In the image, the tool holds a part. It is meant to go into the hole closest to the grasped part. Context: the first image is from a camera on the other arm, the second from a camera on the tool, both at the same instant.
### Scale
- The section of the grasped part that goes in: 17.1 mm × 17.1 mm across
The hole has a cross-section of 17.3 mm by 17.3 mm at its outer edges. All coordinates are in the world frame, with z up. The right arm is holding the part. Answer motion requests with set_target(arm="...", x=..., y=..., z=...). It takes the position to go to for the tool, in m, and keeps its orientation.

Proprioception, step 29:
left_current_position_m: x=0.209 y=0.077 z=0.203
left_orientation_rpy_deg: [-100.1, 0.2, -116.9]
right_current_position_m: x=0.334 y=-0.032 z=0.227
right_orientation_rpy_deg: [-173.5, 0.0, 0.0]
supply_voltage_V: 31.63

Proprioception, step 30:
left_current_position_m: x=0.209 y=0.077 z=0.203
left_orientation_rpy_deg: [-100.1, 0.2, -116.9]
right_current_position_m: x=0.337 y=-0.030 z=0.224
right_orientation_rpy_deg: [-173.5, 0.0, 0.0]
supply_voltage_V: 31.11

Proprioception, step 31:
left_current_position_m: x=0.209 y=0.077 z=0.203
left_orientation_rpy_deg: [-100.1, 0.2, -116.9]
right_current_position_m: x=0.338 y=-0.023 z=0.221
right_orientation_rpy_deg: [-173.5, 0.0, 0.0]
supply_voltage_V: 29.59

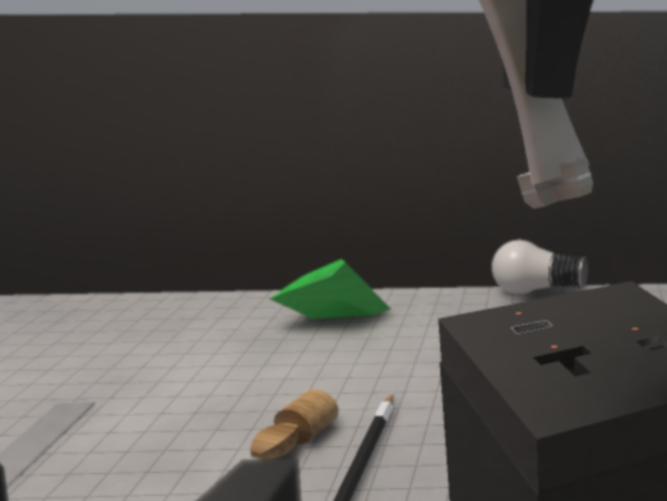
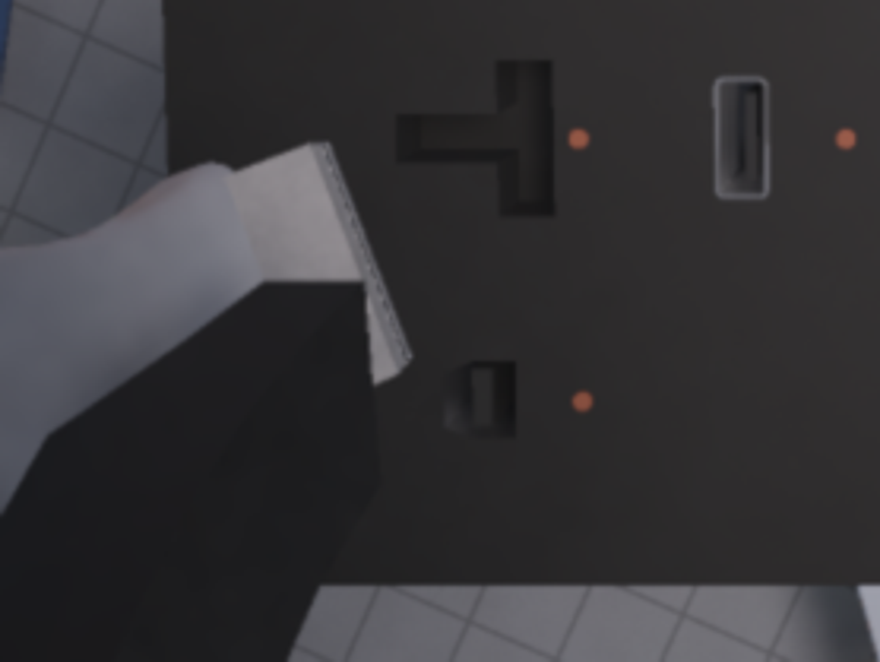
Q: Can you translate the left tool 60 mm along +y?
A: set_target(arm="left", x=0.209, y=0.137, z=0.203)

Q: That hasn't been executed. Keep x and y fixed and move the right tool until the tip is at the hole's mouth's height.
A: set_target(arm="right", x=0.338, y=-0.023, z=0.170)

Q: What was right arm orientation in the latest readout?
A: [-173.5, 0.0, 0.0]
